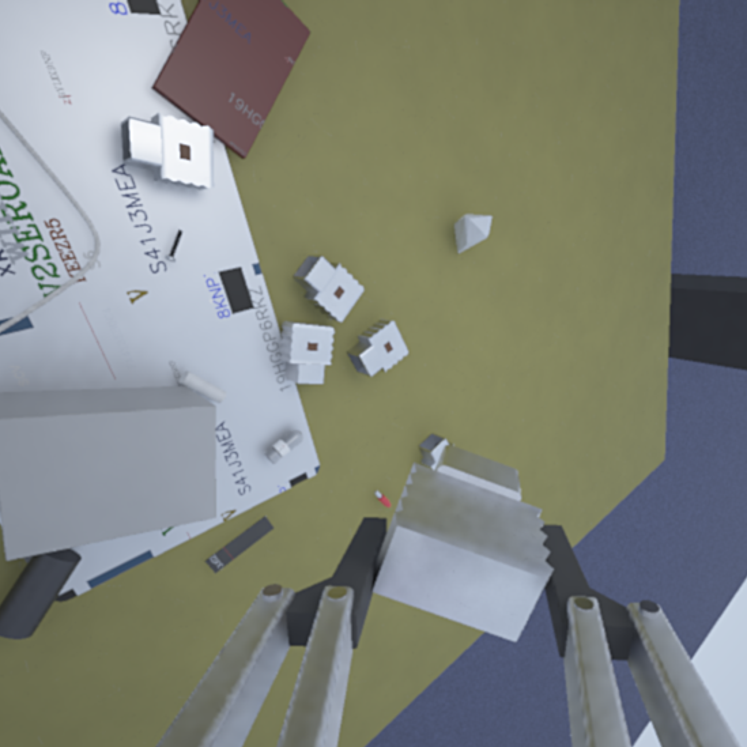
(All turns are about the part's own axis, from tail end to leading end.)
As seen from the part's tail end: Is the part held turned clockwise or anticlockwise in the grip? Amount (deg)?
18° clockwise

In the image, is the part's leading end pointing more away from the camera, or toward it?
Away

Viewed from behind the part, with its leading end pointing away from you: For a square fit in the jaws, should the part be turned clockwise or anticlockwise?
Anticlockwise

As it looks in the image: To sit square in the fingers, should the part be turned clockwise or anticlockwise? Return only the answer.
Anticlockwise
